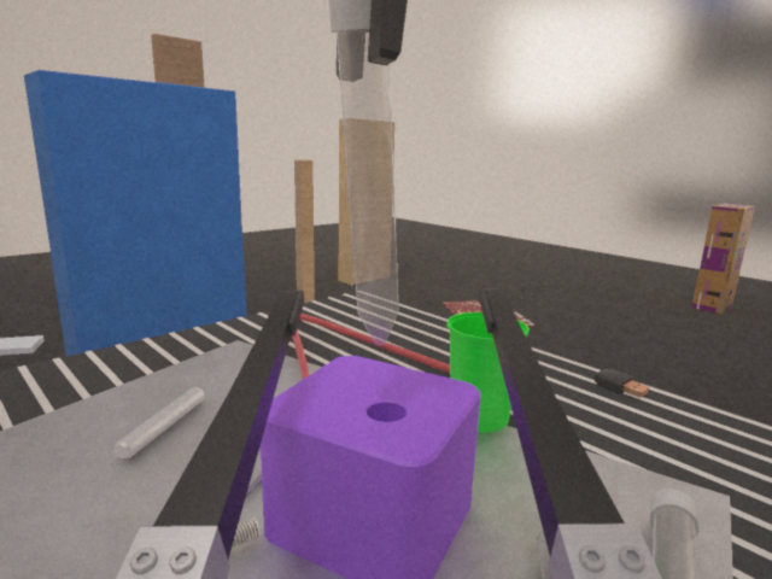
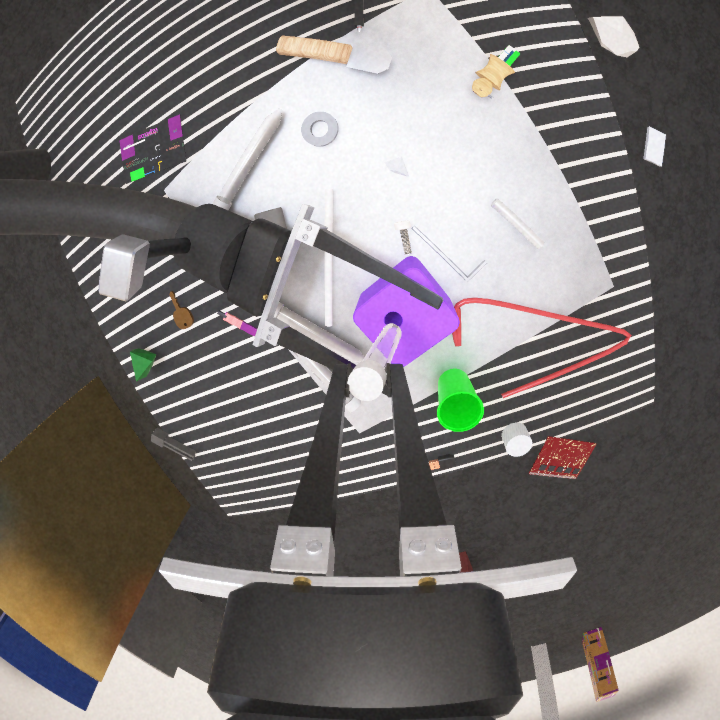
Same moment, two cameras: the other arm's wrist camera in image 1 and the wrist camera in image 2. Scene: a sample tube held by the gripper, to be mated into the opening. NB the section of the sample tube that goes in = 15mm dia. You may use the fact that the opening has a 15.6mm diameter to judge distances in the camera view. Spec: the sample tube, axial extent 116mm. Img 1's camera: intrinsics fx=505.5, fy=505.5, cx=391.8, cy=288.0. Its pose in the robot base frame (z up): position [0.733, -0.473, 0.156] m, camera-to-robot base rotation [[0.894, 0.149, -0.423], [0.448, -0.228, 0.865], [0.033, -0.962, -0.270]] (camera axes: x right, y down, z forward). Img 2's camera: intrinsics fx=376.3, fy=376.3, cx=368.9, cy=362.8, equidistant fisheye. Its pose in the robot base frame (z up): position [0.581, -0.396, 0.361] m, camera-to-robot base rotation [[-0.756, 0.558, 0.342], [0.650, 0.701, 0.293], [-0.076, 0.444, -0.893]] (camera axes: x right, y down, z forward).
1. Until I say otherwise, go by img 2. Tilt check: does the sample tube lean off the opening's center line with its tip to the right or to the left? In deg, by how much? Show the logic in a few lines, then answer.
Tip at x=393, y=329
50 mm back along its center line: x=384, y=347
If it were straight, that would be at x=392, y=356
The difference has a component of 8.4 px to the left
At about 1.51 px/mm, that's 8.4 / 1.51 = 5.6 mm
Its tail end leans asin(5.6 / 50) = 6° that way, so its tip points to the right
Final answer: 6° right
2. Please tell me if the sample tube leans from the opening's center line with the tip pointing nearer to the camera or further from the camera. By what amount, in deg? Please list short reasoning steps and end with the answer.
If it were straight, the sample tube would be seen about 21° from end-on
It's seen about 15° from end-on
Its tail end leans 21 - 15 = 6° nearer to the camera, so its tip points further from the camera
Final answer: 6° further
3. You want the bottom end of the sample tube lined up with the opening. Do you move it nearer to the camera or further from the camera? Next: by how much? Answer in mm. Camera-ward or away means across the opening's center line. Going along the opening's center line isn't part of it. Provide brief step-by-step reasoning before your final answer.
Img 2: tip at x=393, y=329, opening at x=393, y=320
Img 1: tip at x=380, y=343, opening at x=386, y=410
Let g be the gap along the axis, d the offset away from img 2's camera, and s the offset to the right in img 2
s ≈ 0.9 mm
In img 2 it looks 6.7 mm out along the axis: 0.34 g + 0.94 d = 6.7
In img 1 it looks 24.5 mm out along the axis: 0.87 g + 0.18 d + 0.45 s = 24.5
Solving: g = 28.3 mm, d = -3.1 mm
Final answer: 3.1 mm further
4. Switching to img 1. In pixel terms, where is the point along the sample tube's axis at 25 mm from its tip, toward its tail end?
x=376, y=282
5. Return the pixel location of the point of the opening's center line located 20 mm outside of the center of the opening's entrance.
x=388, y=363
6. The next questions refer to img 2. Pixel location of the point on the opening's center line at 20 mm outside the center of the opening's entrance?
x=392, y=328
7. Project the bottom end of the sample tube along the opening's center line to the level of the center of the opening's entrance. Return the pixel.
x=394, y=317
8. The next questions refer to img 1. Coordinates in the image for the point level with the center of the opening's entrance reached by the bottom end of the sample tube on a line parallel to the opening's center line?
x=378, y=411
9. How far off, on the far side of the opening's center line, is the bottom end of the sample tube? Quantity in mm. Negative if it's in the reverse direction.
-0.3
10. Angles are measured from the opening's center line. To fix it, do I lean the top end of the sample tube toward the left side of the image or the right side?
Right side
